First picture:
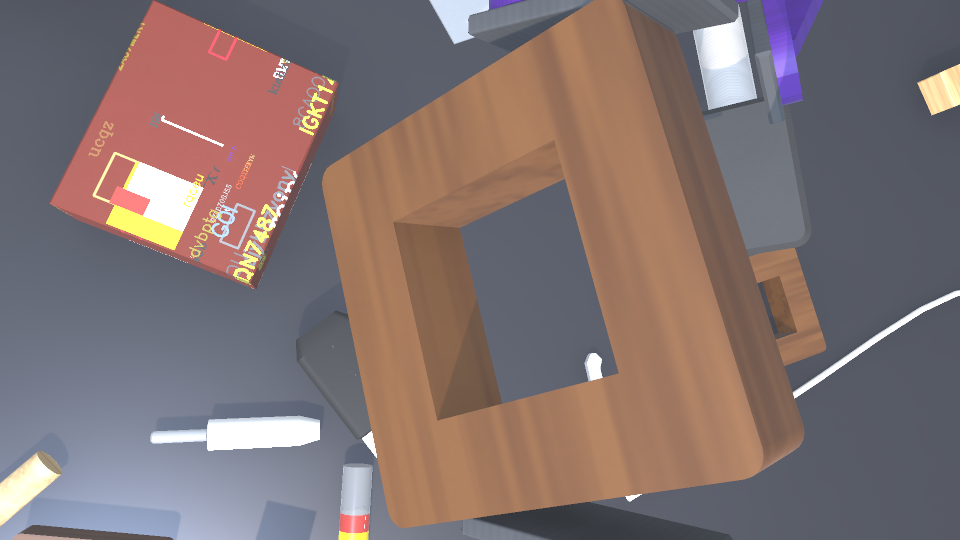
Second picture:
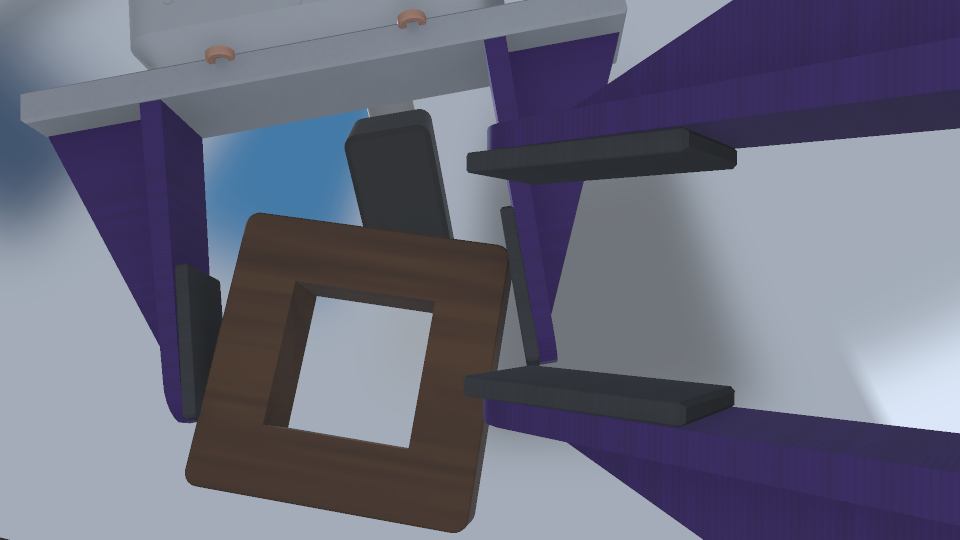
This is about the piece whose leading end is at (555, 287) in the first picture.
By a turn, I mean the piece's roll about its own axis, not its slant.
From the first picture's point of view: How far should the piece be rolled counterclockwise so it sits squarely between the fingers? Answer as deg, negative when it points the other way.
-18
